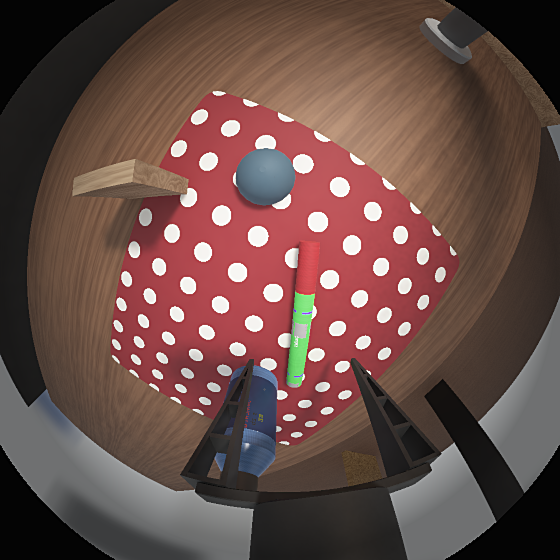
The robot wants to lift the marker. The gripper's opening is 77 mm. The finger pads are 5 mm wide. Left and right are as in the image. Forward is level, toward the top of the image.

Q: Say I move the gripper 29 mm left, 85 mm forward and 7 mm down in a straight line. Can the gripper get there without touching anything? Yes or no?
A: Yes
